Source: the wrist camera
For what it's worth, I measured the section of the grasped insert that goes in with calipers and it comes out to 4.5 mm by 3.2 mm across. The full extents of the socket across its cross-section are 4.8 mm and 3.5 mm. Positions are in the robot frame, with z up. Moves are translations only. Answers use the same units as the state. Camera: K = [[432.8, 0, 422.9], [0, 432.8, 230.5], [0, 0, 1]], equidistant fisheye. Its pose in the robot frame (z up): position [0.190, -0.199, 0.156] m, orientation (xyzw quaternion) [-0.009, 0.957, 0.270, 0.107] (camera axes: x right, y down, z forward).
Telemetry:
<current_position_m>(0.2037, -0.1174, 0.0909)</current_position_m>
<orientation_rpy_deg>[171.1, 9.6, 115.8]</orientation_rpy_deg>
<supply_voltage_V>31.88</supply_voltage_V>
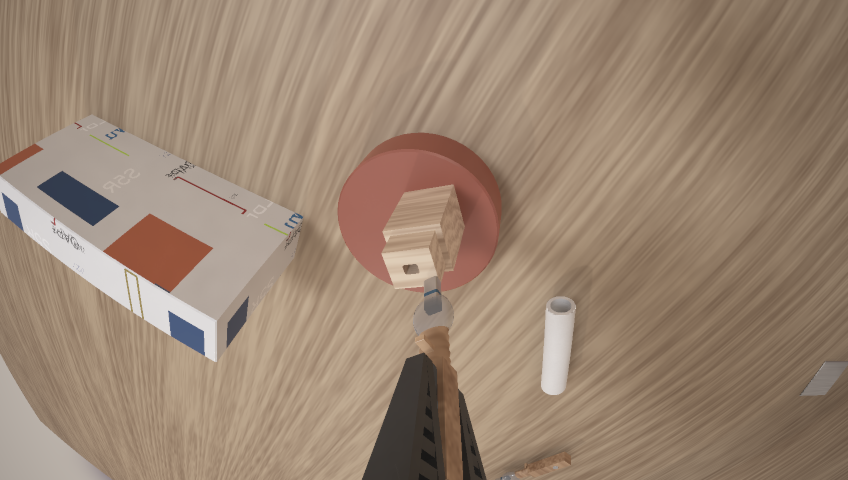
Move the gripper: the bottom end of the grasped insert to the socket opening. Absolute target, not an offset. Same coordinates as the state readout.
(0.2101, -0.1206, 0.0902)
